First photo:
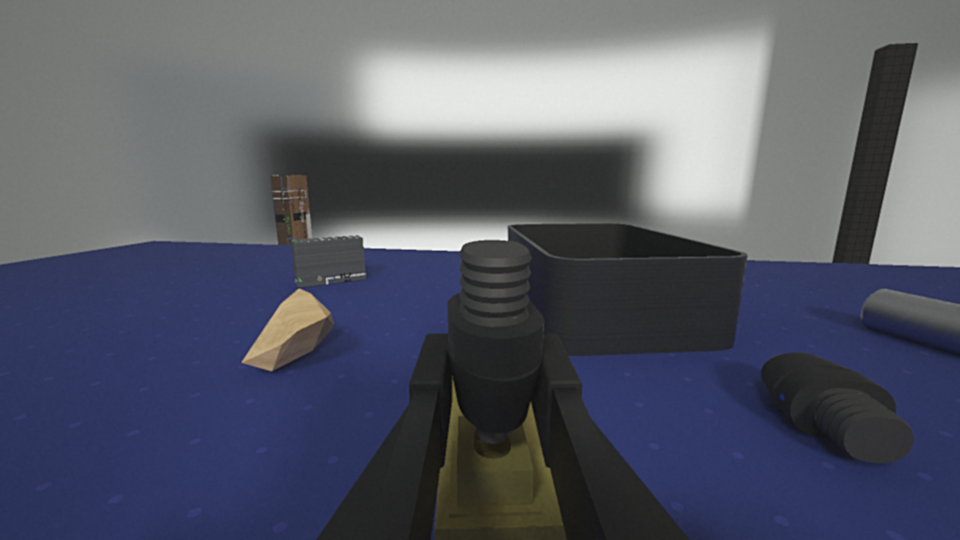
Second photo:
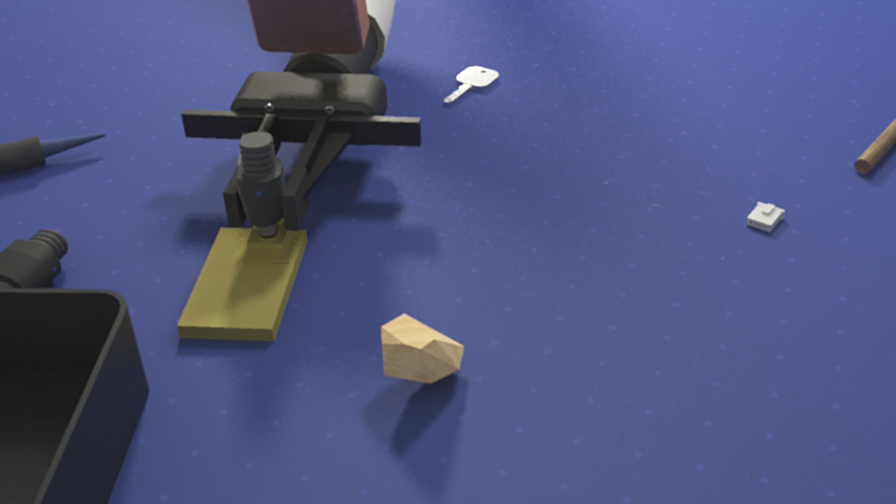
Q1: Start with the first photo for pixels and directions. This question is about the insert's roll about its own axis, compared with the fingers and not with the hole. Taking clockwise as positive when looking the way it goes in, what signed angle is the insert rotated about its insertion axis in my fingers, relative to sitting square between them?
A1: -12°
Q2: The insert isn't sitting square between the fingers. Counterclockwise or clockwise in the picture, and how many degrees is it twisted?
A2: Counterclockwise, 12°
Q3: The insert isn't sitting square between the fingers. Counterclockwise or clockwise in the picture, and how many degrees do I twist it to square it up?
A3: Clockwise, 12°
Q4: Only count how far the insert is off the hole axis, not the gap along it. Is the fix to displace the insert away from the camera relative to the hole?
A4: No
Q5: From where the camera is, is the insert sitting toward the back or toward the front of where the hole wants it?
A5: back
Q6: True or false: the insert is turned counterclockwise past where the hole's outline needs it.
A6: True
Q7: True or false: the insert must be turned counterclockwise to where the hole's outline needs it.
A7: False
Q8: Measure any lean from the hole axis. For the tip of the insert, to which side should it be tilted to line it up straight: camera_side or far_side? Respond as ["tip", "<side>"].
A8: ["tip", "camera_side"]
